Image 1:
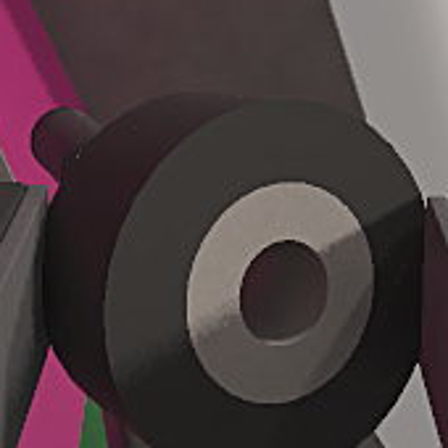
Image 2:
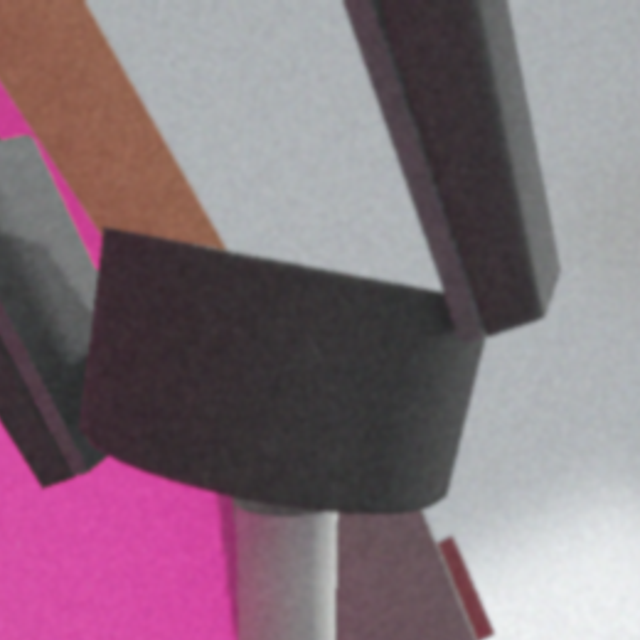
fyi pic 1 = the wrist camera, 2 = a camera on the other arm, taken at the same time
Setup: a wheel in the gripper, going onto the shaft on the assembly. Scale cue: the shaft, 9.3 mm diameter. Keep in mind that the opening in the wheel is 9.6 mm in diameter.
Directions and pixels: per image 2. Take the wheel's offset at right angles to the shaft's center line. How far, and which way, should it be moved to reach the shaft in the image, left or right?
2 mm right

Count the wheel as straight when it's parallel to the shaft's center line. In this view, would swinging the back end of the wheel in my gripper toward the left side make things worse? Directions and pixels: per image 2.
No

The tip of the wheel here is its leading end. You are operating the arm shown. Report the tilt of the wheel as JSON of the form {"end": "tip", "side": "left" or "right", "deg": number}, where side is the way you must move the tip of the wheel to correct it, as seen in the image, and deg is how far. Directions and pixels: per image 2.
{"end": "tip", "side": "right", "deg": 10.5}

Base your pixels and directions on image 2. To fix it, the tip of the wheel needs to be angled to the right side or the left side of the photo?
It needs to be angled to the right side.

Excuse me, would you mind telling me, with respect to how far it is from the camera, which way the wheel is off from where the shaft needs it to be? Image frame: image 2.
Too far from the camera
